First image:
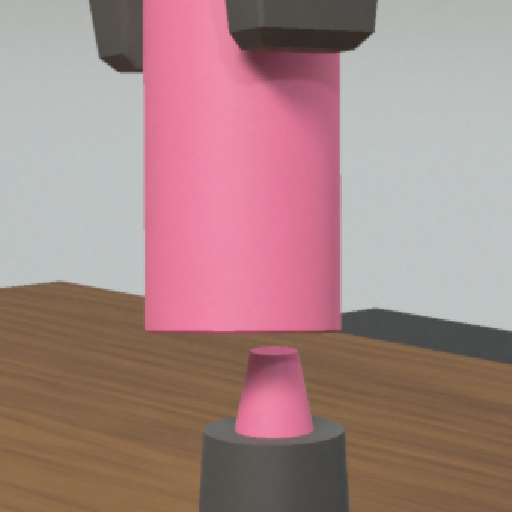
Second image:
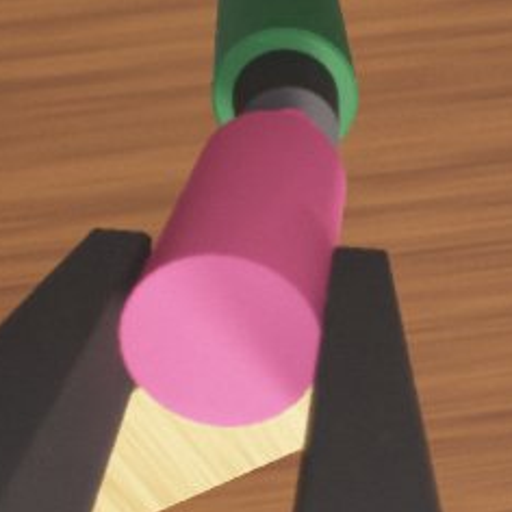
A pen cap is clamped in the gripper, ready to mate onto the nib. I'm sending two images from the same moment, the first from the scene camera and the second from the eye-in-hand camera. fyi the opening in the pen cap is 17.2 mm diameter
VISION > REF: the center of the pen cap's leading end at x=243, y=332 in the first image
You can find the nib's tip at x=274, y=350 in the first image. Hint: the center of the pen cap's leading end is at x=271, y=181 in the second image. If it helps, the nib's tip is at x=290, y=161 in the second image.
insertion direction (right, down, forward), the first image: [-0.02, 0.98, 0.18]
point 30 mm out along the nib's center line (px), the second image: x=299, y=283
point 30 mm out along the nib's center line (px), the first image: x=273, y=50
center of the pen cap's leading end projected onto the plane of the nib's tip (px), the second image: x=271, y=175
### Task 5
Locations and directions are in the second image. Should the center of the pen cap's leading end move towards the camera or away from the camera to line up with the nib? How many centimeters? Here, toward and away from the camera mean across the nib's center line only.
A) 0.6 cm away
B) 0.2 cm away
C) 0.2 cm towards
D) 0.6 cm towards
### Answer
C
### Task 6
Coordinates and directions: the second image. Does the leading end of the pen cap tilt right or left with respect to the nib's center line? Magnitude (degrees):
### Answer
7° right
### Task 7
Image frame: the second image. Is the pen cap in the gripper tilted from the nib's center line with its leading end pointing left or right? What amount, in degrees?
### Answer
7° right
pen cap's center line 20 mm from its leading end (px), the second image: x=251, y=246
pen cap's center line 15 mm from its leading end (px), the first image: x=242, y=183
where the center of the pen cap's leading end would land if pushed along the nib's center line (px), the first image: x=243, y=349
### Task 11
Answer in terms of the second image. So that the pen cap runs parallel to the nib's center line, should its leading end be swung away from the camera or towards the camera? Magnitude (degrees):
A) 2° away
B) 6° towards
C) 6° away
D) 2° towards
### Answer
B
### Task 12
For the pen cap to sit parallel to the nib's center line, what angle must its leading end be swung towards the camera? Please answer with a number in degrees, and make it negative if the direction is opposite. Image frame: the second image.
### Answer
6
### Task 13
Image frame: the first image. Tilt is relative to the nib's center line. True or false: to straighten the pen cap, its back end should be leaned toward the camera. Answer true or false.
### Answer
true
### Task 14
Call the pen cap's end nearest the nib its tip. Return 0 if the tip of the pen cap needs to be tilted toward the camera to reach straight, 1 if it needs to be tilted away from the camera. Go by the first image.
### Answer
1
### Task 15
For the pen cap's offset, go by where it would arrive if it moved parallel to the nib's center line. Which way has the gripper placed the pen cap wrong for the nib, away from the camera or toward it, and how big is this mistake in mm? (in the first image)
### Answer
Away from the camera, 1 mm.
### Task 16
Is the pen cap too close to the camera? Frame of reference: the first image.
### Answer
No.
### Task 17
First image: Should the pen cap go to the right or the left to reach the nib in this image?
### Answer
The right
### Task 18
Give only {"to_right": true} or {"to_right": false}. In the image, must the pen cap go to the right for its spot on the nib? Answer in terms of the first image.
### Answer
{"to_right": true}
